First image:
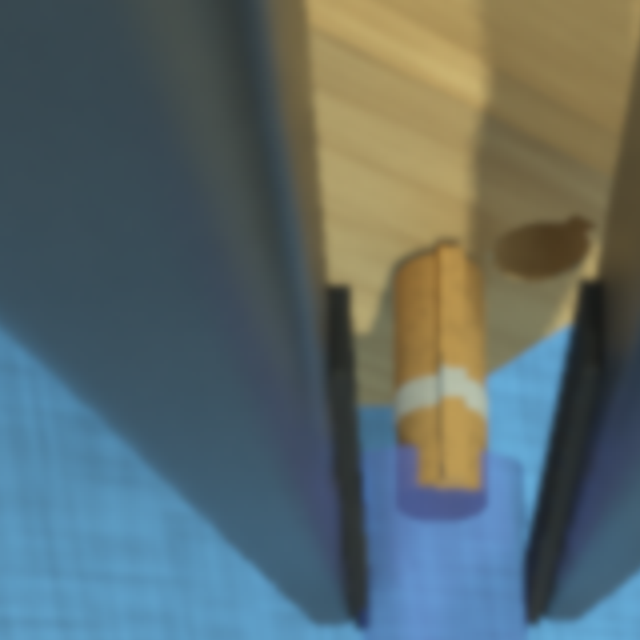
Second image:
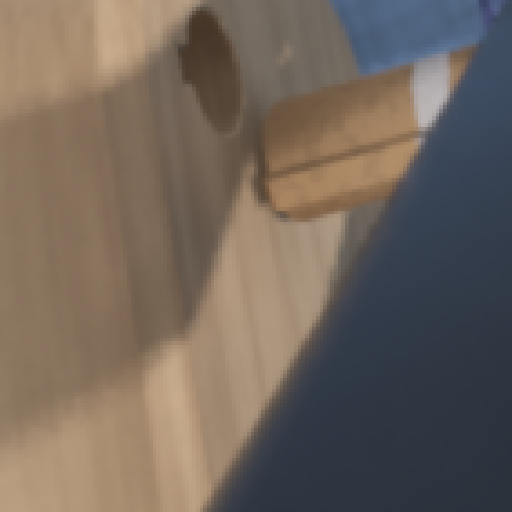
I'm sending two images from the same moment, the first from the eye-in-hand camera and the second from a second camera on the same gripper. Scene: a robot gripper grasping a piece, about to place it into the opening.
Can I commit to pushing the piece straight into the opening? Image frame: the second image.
Not yet. Twist the piece 27 degrees clockwise, as seen from its rear end. Shift the piece 6.0 mm up in the image and 4.8 mm toward the camera. Then guide it straight in.
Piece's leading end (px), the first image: (438, 279)
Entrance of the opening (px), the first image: (540, 252)
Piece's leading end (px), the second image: (286, 162)
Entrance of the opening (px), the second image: (216, 70)
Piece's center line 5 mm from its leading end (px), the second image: (368, 138)
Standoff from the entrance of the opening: 1.0 mm
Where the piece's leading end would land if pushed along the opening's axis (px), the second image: (270, 167)
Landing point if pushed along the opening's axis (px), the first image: (438, 266)
